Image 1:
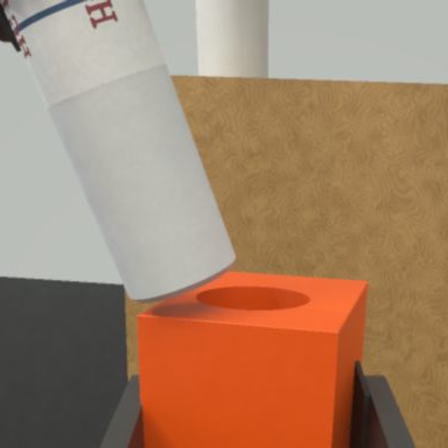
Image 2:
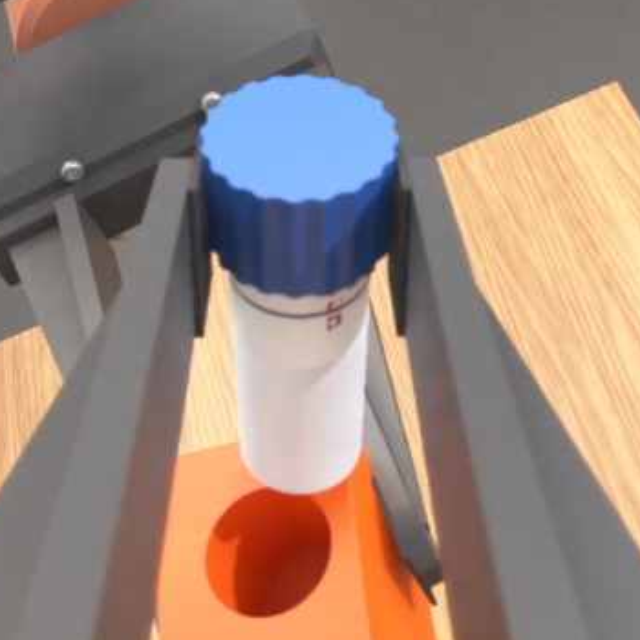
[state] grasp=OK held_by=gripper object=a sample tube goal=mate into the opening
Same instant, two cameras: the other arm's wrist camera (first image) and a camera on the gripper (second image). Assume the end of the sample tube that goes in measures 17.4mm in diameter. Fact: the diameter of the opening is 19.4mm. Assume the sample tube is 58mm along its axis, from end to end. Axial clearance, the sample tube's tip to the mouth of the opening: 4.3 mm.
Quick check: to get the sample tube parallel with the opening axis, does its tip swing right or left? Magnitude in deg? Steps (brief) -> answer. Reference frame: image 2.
Tip at (300, 446)
50 mm back along its center line: (299, 191)
If it were straight, that would be at (156, 260)
The difference has a component of 131.7 px right
At about 8.39 px/mm, that's 131.7 / 8.39 = 15.7 mm
Its back end leans asin(15.7 / 50) = 18° that way, so its tip points left
=> 18° right

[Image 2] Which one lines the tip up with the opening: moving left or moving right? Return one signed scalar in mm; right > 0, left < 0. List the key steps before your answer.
Tip at (300, 446), opening at (267, 549)
Gap along the axis ≈ 4.3 mm
Pushed straight in, it lands at (309, 458)
Its miss has a component of 41.8 px right
Scale that way ≈ 6.56 px/mm
Offset = 41.8 / 6.56 = 6.4 mm
=> -6.4

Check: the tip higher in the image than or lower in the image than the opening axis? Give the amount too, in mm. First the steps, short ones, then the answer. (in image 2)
Tip at (300, 446), opening at (267, 549)
Gap along the axis ≈ 4.3 mm
Pushed straight in, it lands at (309, 458)
Its miss has a component of 86.3 px toward the top of the picture
Scale that way ≈ 6.52 px/mm
Offset = 86.3 / 6.52 = 13.2 mm
=> 13.2 mm higher

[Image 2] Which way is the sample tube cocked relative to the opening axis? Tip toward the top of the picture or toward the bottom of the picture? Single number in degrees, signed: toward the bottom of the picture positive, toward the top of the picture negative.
+10
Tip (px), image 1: (184, 282)
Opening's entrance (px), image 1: (253, 297)
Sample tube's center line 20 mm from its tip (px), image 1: (132, 150)
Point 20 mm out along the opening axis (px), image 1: (255, 172)
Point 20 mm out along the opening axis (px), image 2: (214, 496)
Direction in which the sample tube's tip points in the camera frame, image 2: [0.00, 0.71, 0.70]
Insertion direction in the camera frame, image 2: [0.32, 0.55, 0.77]
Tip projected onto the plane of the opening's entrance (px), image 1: (185, 309)
